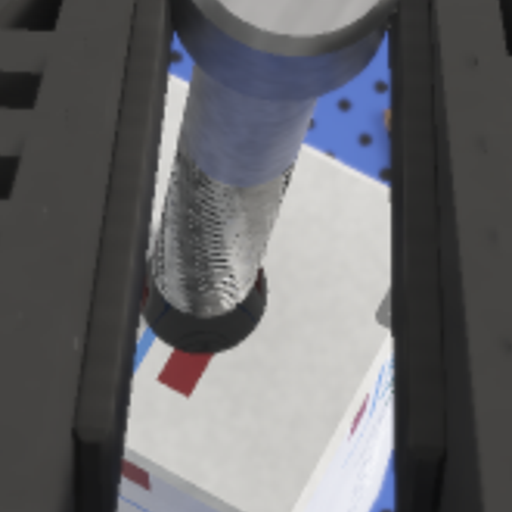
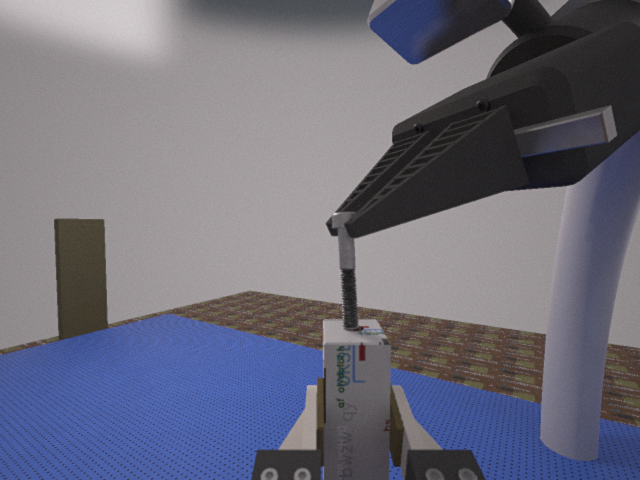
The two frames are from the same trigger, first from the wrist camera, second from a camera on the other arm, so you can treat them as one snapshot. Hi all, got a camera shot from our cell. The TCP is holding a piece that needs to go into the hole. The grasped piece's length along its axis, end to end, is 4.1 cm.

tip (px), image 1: (203, 268)
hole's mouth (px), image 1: (203, 292)
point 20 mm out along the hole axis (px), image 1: (198, 166)
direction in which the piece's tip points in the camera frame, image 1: [-0.11, 0.39, 0.92]
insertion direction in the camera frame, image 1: [-0.01, 0.39, 0.92]
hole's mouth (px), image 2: (353, 328)
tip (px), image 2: (350, 327)
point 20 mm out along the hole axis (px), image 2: (354, 273)
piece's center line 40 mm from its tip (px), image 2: (345, 216)
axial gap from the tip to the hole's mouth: 0 mm
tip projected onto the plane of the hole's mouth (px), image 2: (350, 328)
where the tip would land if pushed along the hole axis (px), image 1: (203, 271)
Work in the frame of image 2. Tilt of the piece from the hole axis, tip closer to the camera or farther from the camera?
closer
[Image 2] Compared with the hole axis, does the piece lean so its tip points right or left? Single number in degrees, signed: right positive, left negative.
3
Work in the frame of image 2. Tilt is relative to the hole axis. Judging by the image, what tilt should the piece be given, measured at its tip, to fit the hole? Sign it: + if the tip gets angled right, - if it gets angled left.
-3°
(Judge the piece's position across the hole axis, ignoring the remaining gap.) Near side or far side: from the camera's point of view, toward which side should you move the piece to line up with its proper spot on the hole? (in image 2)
Far side
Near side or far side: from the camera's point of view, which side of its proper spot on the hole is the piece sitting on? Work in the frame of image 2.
Near side
